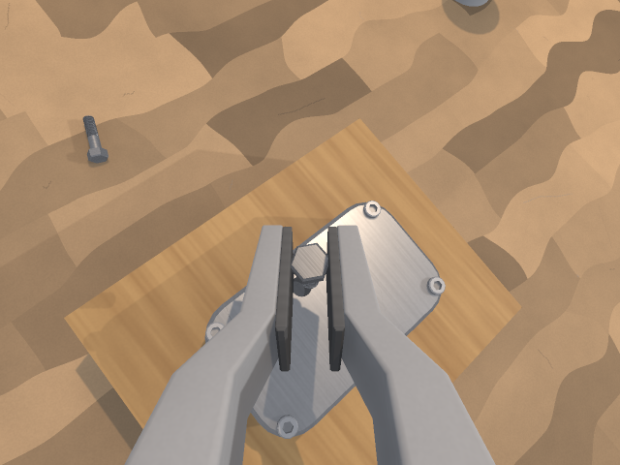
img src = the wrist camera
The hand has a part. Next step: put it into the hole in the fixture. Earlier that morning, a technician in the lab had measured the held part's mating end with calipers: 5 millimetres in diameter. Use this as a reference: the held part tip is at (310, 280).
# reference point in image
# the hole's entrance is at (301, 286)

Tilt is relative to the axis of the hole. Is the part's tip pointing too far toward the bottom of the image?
Yes
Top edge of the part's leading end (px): (310, 271)
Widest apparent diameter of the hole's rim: 21 px
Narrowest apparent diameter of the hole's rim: 20 px
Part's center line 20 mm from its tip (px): (310, 264)
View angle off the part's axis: 10 deg
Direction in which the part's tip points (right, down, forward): [0.00, 0.30, 0.95]
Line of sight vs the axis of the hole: 12 deg

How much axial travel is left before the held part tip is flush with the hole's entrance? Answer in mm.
Unclear from nearly end-on: about 9 to 22 mm. A side view would help.
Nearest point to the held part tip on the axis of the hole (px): (310, 279)
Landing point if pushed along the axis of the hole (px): (301, 286)
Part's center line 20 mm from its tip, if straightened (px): (326, 267)
